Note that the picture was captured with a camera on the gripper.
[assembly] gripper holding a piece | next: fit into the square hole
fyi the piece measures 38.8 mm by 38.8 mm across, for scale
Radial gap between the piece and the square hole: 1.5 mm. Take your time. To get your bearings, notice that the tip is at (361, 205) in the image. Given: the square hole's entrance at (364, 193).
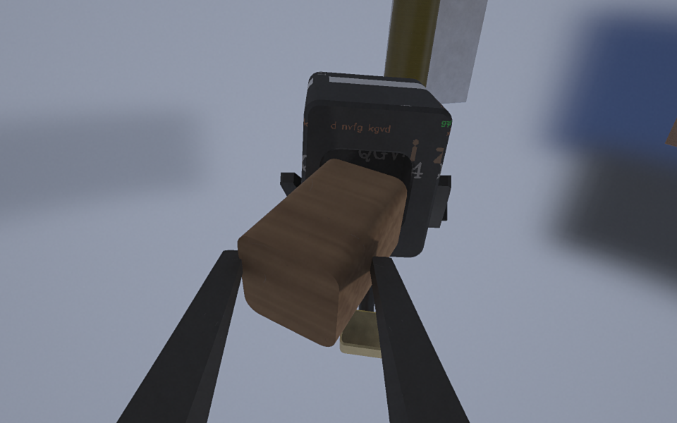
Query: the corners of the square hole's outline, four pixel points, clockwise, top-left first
(322, 148), (415, 154), (401, 232), (317, 228)
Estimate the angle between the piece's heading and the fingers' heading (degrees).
30
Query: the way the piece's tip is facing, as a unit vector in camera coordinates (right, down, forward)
[0.47, -0.52, 0.71]
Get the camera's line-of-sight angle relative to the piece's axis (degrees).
41
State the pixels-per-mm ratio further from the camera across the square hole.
1.9
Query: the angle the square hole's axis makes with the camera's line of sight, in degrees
28
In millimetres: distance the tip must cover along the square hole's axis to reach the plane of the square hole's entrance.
12 mm
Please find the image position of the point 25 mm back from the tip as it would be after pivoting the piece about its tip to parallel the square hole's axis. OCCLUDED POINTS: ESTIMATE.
(366, 236)
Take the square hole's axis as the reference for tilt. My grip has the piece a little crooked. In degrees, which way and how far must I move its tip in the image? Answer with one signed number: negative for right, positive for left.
30°
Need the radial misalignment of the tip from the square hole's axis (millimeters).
2
